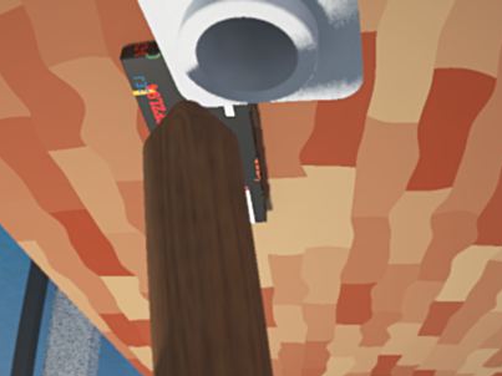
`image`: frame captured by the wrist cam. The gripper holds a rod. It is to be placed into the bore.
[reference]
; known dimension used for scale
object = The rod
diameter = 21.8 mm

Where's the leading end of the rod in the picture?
[186, 110]

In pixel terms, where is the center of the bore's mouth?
[246, 56]

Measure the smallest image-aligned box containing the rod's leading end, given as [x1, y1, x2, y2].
[170, 99, 202, 121]

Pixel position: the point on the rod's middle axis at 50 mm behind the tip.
[205, 296]

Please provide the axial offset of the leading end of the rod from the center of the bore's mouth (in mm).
3 mm

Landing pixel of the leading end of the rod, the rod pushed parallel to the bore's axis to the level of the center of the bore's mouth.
[188, 102]

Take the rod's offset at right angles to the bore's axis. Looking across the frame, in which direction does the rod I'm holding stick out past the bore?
To the left.

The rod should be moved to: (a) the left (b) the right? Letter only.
b

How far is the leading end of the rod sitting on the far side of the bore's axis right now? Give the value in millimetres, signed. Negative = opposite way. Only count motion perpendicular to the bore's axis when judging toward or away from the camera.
18

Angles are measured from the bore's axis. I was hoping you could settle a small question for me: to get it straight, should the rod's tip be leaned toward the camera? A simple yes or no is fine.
Yes
